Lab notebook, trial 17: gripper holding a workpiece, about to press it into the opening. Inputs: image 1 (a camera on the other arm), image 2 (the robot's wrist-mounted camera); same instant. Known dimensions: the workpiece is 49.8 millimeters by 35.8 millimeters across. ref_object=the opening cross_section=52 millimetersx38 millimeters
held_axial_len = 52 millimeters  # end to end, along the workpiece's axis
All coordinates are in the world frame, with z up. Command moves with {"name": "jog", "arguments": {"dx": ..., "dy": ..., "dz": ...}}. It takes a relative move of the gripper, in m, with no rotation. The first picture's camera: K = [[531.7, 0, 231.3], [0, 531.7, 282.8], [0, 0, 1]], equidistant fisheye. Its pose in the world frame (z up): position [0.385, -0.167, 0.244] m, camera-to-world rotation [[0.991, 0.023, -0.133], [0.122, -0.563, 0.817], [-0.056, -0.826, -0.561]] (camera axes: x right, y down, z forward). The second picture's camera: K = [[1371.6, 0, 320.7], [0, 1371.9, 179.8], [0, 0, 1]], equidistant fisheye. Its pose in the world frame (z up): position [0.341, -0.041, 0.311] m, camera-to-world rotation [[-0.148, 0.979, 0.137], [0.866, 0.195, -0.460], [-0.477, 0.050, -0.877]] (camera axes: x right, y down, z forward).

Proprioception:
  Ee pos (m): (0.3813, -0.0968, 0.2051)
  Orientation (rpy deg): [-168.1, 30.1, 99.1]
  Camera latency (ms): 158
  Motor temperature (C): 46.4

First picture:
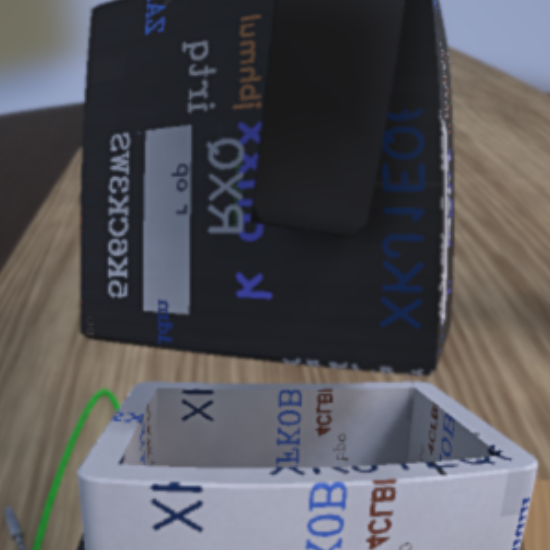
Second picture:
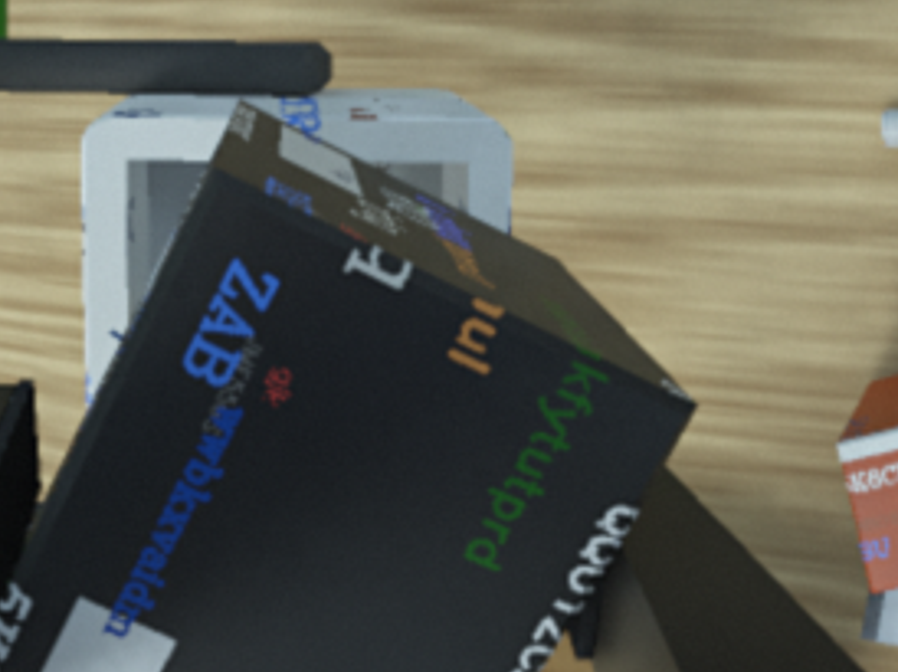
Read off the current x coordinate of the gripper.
0.3813
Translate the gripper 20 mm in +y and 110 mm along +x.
{"name": "jog", "arguments": {"dx": 0.1100, "dy": 0.0200, "dz": 0.0000}}
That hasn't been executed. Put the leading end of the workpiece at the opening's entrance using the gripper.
{"name": "jog", "arguments": {"dx": 0.0036, "dy": -0.0058, "dz": -0.0127}}
